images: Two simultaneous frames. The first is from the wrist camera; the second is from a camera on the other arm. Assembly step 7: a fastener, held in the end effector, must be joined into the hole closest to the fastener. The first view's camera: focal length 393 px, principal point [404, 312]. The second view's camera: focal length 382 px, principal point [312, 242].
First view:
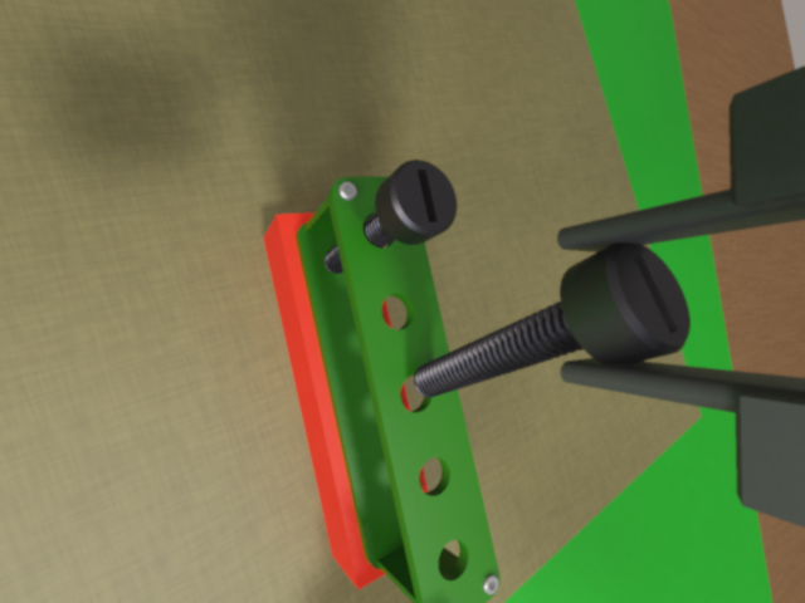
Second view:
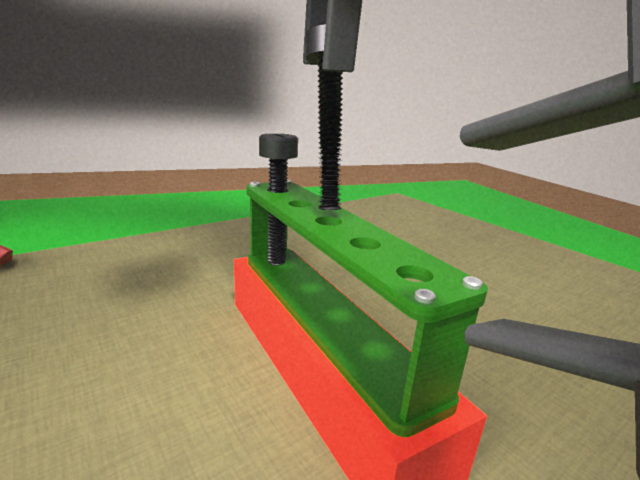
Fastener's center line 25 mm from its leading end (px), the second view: [330, 157]
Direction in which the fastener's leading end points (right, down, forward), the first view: [-0.47, 0.34, 0.81]
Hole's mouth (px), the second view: [328, 220]
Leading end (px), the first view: [427, 381]
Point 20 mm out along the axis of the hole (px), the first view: [448, 397]
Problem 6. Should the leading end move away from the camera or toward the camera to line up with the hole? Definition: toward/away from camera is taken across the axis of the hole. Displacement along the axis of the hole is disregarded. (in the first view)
Toward
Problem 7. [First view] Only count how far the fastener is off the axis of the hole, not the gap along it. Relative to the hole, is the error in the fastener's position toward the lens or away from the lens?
Away from the lens
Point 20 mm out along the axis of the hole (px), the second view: [331, 180]
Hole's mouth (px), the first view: [416, 393]
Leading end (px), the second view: [330, 209]
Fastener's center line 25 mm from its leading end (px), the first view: [470, 364]
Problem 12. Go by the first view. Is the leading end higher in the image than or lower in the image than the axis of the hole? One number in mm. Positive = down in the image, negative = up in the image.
-4.7
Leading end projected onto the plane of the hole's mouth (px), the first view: [420, 380]
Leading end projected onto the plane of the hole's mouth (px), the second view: [329, 217]
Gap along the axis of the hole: 4.5 mm
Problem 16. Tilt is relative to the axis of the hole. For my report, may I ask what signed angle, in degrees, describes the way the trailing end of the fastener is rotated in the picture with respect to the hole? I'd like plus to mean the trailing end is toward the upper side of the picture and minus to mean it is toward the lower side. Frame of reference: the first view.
+13.0°
